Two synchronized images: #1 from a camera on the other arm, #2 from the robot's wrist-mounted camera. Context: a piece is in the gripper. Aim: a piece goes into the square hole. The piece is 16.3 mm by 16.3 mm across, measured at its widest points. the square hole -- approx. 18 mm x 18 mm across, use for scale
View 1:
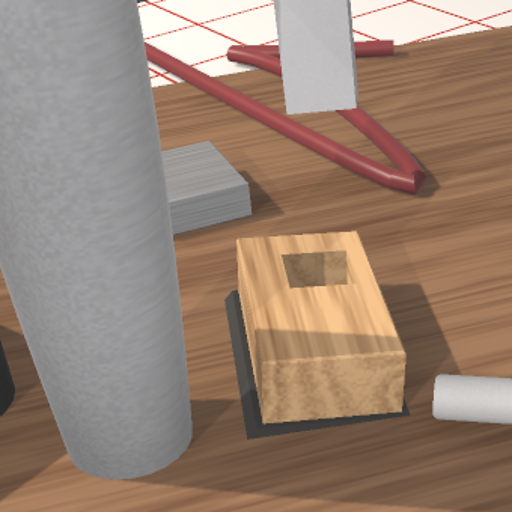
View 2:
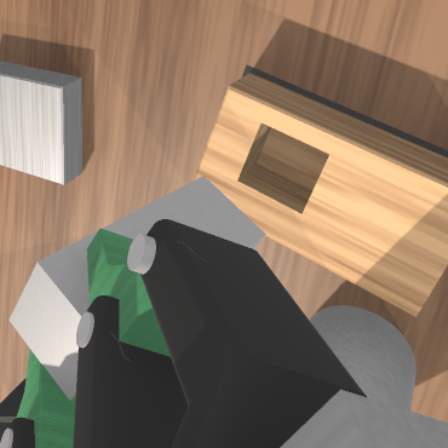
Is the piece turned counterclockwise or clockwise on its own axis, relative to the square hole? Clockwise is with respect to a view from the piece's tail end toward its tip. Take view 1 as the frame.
clockwise

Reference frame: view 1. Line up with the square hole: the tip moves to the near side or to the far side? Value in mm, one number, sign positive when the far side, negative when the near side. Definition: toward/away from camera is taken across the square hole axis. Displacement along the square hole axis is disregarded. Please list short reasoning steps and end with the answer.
View 1: tip at (323, 104), square hole at (319, 268)
View 2: tip at (215, 230), square hole at (281, 168)
Let g be the gap along the axis, d the offset away from view 1's camera, and s the offset to the right in view 1
s ≈ 0.6 mm
In view 1 it looks 39.0 mm out along the axis: 0.87 g + 0.49 d = 39.0
In view 2 it looks -1.3 mm across the axis (right is positive): -0.99 d - 0.13 s = -1.3
Solving: g = 44.1 mm, d = 1.2 mm
=> -1.2

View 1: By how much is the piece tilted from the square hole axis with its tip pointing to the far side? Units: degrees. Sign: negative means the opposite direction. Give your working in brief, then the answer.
If it were straight, the piece would be seen about 69° from end-on
It's seen about 79° from end-on
Its tail end leans 79 - 69 = 10° to the far side, so its tip points to the near side
=> -10

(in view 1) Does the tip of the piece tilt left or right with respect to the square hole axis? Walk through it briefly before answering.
Tip at (323, 104)
20 mm back along its center line: (314, 16)
If it were straight, that would be at (324, 18)
The difference has a component of 10.0 px left
At about 4.35 px/mm, that's 10.0 / 4.35 = 2.3 mm
Its tail end leans asin(2.3 / 20) = 7° that way, so its tip points right
=> right
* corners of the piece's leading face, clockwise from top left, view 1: (292, 100), (358, 94), (356, 108), (286, 114)
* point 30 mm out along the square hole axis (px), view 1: (320, 161)
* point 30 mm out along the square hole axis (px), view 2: (242, 210)
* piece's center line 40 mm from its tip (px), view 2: (77, 316)
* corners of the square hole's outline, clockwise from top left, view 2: (261, 122), (329, 154), (301, 214), (237, 180)
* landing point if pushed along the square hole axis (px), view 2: (278, 163)
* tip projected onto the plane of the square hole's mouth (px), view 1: (321, 266)
